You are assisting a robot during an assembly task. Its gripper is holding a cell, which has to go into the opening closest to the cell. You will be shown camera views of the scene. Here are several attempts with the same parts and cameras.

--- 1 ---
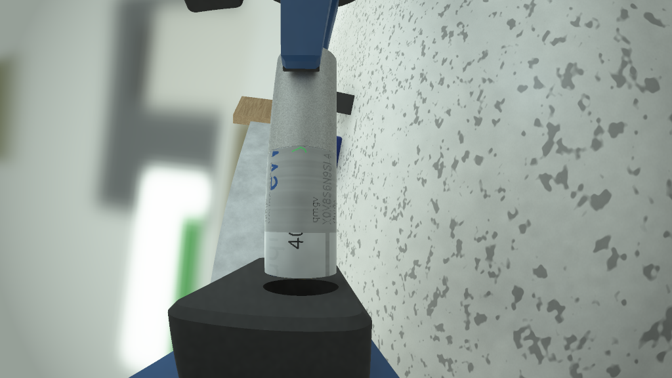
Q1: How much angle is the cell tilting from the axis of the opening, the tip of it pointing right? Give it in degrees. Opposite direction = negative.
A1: 0
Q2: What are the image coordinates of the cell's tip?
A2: (300, 272)
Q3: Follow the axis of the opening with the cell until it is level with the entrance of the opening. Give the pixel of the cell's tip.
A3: (300, 286)

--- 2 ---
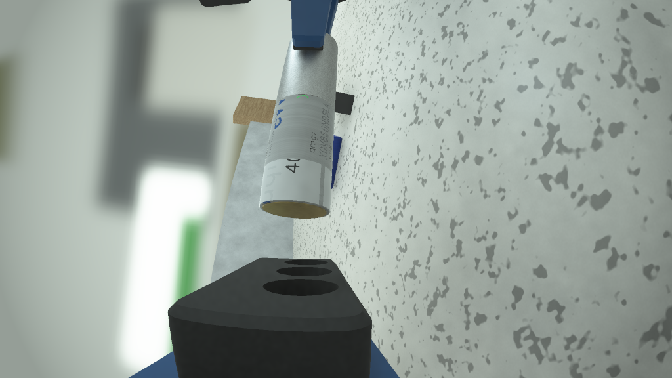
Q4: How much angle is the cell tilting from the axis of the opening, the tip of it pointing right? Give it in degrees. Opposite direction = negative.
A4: -4
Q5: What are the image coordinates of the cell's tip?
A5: (294, 211)
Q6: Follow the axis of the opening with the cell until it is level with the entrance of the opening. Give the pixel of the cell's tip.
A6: (294, 286)

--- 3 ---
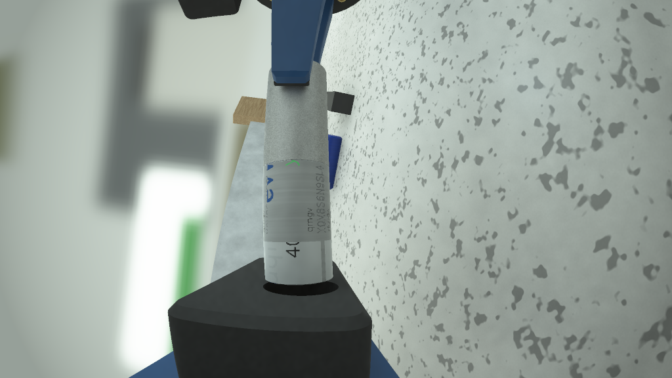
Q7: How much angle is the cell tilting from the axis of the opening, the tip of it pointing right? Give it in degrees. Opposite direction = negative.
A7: 2
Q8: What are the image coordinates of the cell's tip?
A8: (299, 278)
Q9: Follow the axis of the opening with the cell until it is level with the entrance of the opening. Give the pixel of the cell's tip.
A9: (299, 283)

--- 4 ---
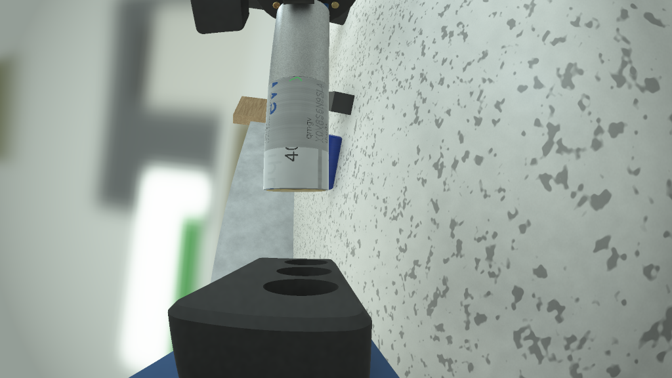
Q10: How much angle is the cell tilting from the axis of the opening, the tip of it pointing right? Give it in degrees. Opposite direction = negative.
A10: 1
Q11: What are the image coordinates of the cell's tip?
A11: (296, 190)
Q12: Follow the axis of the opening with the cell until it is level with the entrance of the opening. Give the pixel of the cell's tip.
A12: (295, 281)
